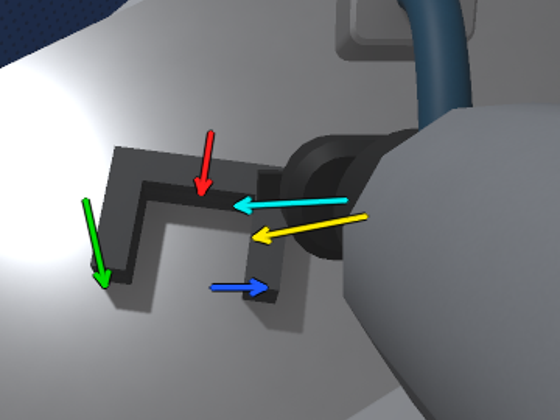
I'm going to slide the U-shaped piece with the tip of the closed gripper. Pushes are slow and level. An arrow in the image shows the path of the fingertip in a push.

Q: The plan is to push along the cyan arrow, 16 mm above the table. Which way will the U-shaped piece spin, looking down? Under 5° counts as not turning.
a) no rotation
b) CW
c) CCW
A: a
